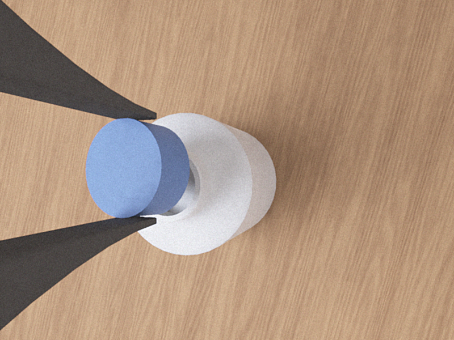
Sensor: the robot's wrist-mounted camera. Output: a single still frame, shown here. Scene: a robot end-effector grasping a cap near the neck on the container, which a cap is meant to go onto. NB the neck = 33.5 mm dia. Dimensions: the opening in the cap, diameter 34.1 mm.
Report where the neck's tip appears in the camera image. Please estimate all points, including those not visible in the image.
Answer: [166, 185]
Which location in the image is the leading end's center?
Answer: [152, 169]
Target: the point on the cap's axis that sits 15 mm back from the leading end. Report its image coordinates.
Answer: [126, 168]
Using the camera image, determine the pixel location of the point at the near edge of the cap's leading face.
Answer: [190, 168]
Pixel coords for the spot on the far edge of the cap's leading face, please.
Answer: [118, 171]
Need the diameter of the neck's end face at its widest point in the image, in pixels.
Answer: 73 px
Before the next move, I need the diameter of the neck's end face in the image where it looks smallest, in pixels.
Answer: 66 px
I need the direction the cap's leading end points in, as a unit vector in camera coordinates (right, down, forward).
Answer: [0.47, 0.04, 0.88]
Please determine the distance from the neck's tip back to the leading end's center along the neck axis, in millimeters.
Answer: 12 mm
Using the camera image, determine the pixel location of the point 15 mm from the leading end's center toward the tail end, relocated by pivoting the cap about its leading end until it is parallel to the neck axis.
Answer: [133, 169]
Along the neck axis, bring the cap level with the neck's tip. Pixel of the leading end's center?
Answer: [165, 170]
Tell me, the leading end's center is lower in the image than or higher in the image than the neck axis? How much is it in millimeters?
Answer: Higher, 7 mm
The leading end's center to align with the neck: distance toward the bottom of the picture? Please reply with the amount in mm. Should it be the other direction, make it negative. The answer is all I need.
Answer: 7
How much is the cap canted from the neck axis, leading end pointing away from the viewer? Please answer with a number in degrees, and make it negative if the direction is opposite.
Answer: -11.3
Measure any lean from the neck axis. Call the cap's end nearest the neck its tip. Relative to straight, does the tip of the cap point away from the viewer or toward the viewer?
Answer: toward
